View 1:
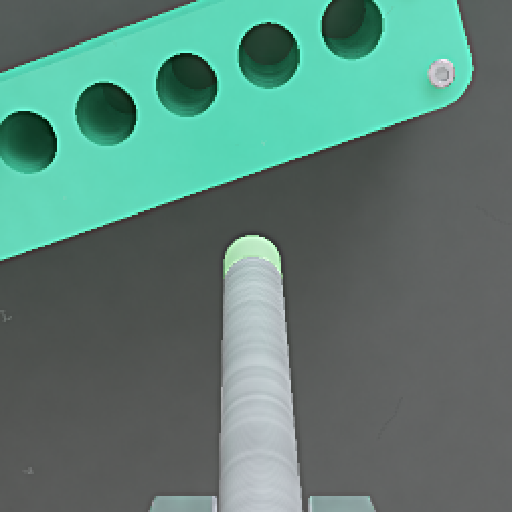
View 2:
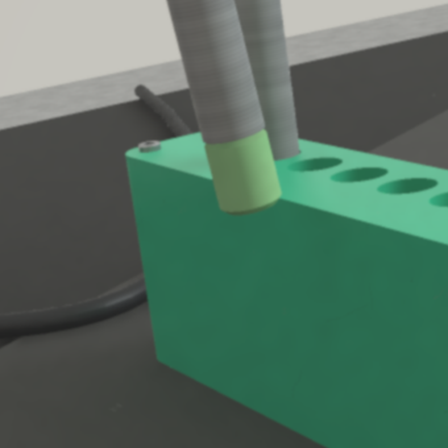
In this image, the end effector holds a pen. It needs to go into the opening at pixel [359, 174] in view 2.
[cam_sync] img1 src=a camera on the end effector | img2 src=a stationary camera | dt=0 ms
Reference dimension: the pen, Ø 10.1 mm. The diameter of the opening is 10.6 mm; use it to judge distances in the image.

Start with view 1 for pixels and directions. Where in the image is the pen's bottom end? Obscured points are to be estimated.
(252, 261)
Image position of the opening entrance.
(105, 114)
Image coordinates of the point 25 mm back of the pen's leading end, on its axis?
(253, 313)
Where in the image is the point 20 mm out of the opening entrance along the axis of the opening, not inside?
(92, 130)
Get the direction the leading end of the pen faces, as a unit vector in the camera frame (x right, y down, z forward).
[-0.02, -0.52, 0.85]
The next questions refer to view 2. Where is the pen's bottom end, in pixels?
(252, 206)
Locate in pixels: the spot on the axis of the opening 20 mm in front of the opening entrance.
(346, 65)
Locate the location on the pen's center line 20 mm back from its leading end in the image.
(222, 86)
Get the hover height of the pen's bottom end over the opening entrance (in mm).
4.2
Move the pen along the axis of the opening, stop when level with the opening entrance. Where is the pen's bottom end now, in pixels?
(255, 231)
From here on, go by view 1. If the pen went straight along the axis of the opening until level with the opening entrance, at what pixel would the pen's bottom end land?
(252, 256)
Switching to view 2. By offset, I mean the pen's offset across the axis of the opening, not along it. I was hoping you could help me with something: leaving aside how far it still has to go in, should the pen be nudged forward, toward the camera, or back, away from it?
back
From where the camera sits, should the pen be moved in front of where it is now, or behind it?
behind
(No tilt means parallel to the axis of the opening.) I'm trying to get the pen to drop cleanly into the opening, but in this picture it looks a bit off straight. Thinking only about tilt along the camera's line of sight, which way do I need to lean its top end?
Away from the camera
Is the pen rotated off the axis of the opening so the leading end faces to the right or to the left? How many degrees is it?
6° right
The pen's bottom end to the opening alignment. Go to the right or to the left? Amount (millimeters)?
18.6 mm right
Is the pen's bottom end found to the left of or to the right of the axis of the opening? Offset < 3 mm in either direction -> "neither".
left
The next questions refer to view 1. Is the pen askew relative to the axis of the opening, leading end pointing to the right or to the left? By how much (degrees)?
1° left
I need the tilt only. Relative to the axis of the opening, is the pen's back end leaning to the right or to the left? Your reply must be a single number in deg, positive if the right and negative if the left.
1
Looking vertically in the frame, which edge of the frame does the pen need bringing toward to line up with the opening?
The top edge
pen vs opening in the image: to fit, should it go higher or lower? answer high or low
high
